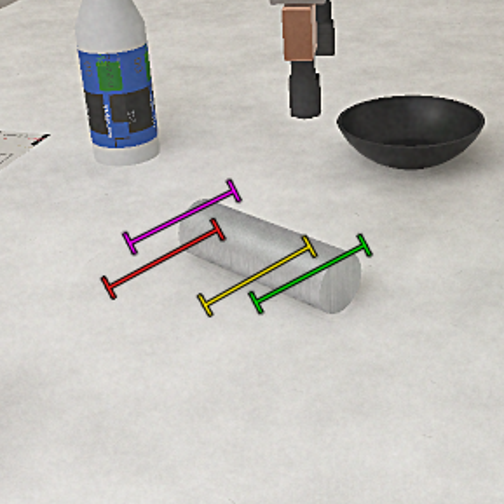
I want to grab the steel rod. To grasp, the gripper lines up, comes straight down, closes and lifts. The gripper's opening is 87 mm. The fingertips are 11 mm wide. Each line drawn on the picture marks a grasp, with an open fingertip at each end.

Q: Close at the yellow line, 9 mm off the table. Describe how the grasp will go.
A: It's held firmly, and lifts cleanly.
